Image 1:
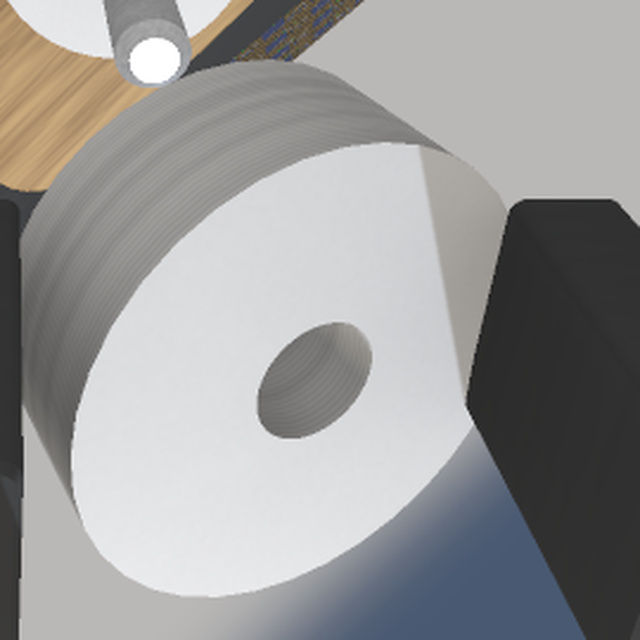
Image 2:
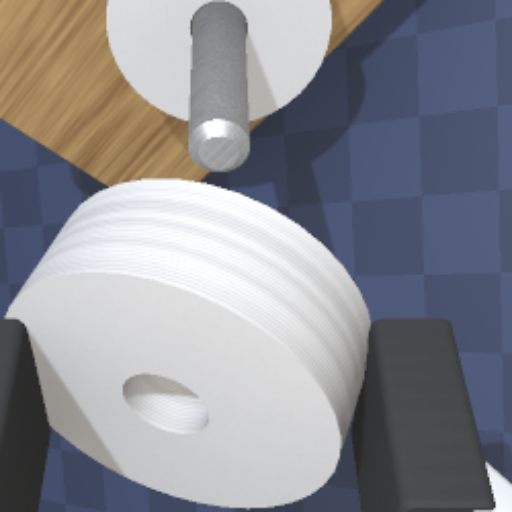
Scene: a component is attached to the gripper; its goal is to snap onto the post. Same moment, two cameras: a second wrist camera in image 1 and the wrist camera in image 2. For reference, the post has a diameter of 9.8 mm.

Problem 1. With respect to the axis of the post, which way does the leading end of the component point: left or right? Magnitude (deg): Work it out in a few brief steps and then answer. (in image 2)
Leading end at [210, 310]
10 mm back along its center line: [182, 369]
If it were straight, that would be at [210, 369]
The difference has a component of 27.8 px left
At about 8.37 px/mm, that's 27.8 / 8.37 = 3.3 mm
Its back end leans asin(3.3 / 10) = 19° that way, so its leading end points right
Answer: 19 degrees right

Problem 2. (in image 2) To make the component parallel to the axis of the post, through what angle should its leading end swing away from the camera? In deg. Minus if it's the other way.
4

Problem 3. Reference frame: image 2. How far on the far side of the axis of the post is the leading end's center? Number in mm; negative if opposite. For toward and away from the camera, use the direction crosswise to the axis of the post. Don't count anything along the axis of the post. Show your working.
Image 2: leading end at [210, 310], post at [218, 153]
Image 1: leading end at [215, 267], post at [154, 60]
Let g be the gap along the axis, d the offset away from image 2's camera, and s the offset to the right in image 2
s ≈ -1.0 mm
In image 2 it looks 19.5 mm out along the axis: 0.57 g + 0.82 d + 0.01 s = 19.5
In image 1 it looks 19.7 mm out along the axis: 0.49 g - 0.83 d - 0.26 s = 19.7
Solving: g = 36.7 mm, d = -1.7 mm
Answer: -1.7
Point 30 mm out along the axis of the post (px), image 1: [194, 208]
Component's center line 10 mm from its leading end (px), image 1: [276, 336]
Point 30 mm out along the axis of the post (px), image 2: [218, 285]
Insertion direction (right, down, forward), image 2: [0.00, -0.73, 0.68]
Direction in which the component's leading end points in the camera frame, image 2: [0.33, -0.73, 0.60]
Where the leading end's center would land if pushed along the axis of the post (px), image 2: [212, 143]
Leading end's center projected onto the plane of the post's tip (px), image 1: [162, 73]
